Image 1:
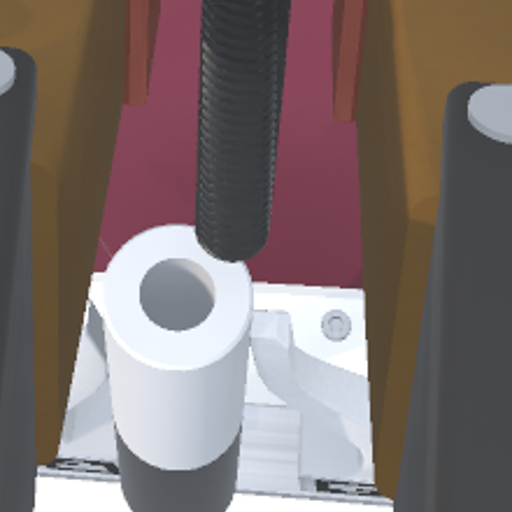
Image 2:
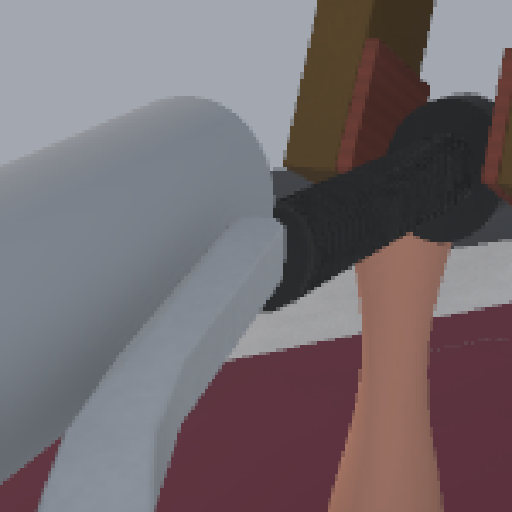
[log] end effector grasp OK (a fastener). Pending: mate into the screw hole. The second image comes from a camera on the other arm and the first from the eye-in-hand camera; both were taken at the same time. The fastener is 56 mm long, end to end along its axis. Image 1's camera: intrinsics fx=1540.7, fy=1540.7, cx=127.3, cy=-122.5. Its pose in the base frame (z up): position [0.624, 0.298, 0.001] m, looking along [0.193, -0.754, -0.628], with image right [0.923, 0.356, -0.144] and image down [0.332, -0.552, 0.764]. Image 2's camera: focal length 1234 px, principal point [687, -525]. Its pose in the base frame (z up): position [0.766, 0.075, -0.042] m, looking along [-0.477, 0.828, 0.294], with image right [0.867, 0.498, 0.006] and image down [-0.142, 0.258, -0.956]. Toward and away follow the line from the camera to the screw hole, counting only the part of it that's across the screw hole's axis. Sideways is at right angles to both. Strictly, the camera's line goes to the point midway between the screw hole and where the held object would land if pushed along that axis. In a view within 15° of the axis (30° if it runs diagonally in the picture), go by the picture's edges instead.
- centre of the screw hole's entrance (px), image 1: [177, 293]
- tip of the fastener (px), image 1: [231, 231]
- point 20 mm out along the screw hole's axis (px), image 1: [176, 212]
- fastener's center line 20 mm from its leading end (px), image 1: [238, 121]
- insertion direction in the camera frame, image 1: [0.03, 0.61, 0.79]
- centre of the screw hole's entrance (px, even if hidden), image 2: [178, 206]
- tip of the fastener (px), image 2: [267, 258]
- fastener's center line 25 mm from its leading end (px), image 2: [375, 204]
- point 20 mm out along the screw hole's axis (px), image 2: [288, 141]
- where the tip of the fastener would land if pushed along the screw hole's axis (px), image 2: [233, 284]
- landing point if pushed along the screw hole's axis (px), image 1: [230, 253]
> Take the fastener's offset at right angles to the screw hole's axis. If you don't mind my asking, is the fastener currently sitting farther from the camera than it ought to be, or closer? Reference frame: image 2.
closer
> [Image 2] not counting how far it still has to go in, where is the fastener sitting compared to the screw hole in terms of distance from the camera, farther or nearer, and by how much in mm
nearer, 1.5 mm
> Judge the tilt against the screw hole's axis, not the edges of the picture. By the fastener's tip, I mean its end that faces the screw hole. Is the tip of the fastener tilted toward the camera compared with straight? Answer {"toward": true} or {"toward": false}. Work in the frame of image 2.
{"toward": true}
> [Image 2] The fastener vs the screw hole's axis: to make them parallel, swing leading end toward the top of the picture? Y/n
no
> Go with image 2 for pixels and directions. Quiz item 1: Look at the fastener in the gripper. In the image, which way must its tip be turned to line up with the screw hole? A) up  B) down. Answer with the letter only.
B
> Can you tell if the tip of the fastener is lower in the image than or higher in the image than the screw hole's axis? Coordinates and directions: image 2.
lower
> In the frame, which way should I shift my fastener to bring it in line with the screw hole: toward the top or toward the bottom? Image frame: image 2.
top
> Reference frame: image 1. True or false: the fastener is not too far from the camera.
False
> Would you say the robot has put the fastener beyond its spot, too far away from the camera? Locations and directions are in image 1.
Yes
